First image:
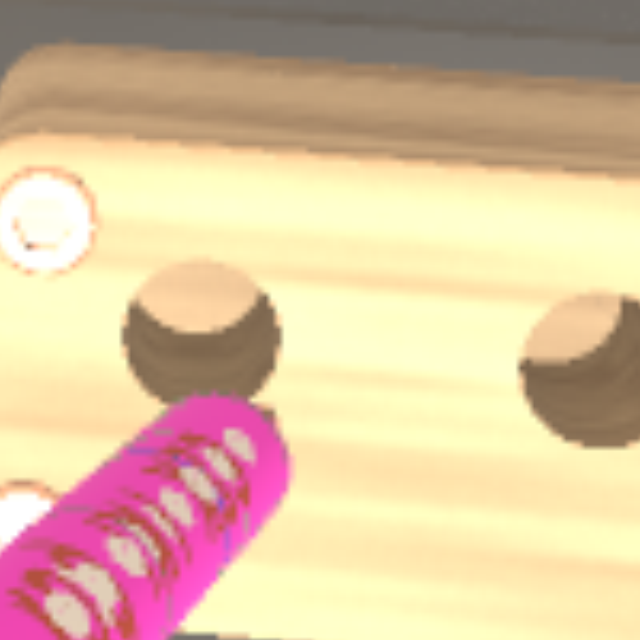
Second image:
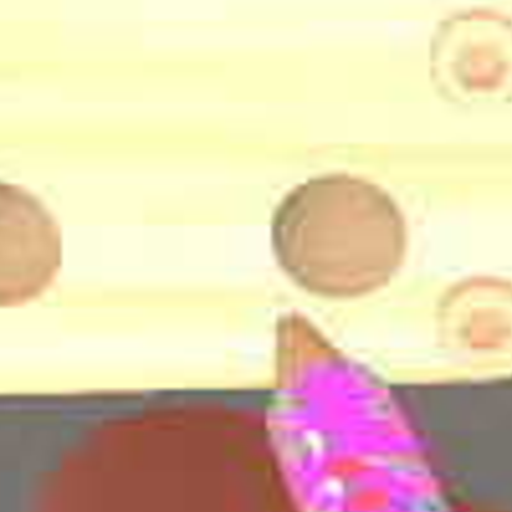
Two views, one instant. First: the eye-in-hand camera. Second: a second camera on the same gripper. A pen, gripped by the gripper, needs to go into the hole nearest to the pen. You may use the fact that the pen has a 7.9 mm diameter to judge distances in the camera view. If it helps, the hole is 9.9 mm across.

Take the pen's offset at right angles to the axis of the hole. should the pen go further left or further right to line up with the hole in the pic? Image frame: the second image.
further right

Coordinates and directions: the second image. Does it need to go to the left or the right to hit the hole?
right

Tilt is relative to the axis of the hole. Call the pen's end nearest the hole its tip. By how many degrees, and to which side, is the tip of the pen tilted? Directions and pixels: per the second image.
12° to the left

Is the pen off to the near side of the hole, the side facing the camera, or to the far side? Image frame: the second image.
near

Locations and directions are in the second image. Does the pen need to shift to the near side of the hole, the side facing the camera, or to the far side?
far
